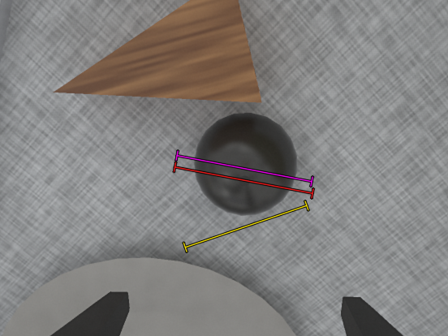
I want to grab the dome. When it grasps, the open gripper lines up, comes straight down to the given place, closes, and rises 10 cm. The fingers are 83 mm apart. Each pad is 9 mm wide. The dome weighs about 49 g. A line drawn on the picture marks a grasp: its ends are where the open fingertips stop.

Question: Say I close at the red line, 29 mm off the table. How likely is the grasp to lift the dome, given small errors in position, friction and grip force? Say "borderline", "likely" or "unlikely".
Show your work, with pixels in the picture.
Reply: Open fingertips: (174, 167) and (312, 193)
Way in: clear.
The fingers overlap it by 5 mm from their tips.
They meet a corner or a slope.
That's too steep for friction to hold.
Answer: unlikely
